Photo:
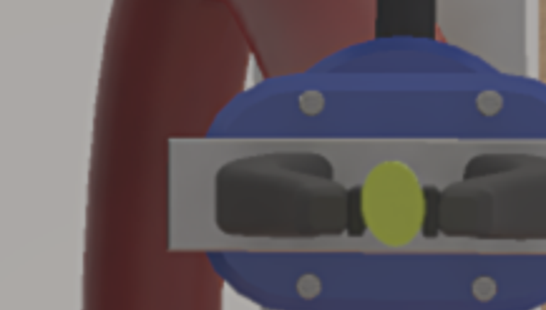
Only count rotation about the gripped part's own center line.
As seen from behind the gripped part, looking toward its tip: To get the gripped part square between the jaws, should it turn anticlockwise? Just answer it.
Yes
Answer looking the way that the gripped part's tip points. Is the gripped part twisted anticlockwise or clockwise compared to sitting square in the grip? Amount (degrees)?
Clockwise, 10.2 degrees
